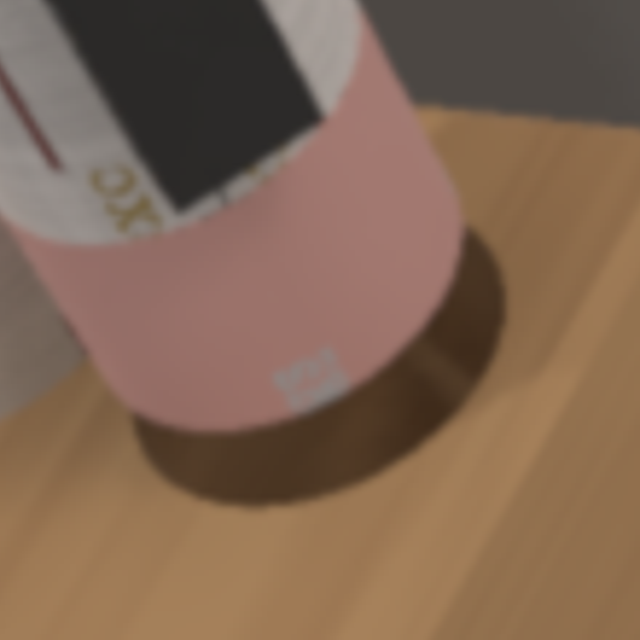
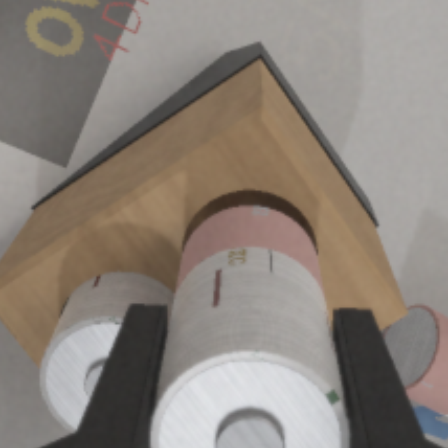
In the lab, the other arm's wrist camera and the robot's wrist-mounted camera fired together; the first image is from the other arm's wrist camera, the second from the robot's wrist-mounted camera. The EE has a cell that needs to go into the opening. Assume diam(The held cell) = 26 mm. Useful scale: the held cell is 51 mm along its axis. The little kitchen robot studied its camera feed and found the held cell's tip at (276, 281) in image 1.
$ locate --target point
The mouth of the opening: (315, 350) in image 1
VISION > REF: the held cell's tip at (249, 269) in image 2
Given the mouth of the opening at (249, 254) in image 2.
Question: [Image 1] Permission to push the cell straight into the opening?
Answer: Yes. It's lined up and straight, so guide it straight in.
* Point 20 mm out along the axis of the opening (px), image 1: (198, 149)
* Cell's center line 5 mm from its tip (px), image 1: (247, 231)
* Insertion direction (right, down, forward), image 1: [0.46, 0.62, 0.64]
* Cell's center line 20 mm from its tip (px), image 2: (249, 323)
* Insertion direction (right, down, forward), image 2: [0.01, -0.21, 0.98]
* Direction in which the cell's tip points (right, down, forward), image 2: [0.01, -0.21, 0.98]
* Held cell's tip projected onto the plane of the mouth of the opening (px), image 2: (249, 254)
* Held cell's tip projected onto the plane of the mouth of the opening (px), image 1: (316, 350)
